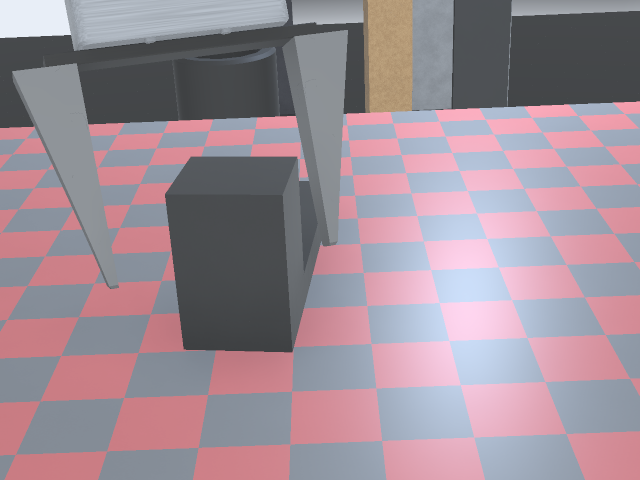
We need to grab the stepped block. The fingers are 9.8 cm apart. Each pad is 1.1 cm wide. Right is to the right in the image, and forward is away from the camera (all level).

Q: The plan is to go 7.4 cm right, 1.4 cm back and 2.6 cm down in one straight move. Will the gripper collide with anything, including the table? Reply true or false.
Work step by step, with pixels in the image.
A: Path of the gripper's tip: (225, 266) to (391, 325)
Height above the table: 1.8 cm to -0.8 cm
After 3.4 cm, a finger hits the stepped block at (190, 311).
Answer: true
